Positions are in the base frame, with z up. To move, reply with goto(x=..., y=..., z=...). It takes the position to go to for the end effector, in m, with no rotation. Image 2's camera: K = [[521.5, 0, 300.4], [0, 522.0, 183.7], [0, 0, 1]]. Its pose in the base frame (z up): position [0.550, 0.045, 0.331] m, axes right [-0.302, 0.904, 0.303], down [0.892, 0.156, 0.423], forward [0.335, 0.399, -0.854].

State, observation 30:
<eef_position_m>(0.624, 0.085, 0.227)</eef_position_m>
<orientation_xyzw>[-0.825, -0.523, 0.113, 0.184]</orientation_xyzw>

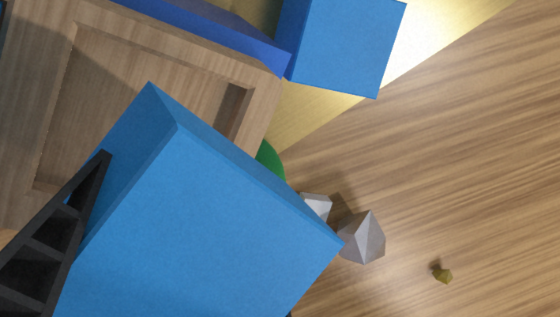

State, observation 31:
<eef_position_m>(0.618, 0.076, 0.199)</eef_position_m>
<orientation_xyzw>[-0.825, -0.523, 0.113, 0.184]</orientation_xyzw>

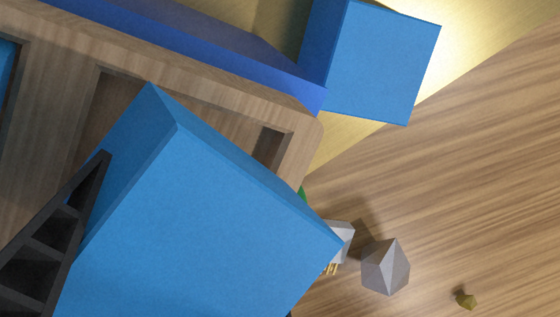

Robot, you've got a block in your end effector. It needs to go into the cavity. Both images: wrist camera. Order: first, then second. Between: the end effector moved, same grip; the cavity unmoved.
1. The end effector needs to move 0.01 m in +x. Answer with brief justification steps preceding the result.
Now at (0.618, 0.076, 0.199)
Move by (0.010, 0.000, 0.000)
x: 0.618 + 0.010 = 0.628
y: 0.076 + 0.000 = 0.076
z: 0.199 + 0.000 = 0.199
Answer: goto(x=0.628, y=0.076, z=0.199)
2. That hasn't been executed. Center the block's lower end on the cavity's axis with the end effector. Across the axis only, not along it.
goto(x=0.615, y=0.076, z=0.199)
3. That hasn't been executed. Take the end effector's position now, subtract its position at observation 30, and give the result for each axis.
(-0.006, -0.009, -0.028)
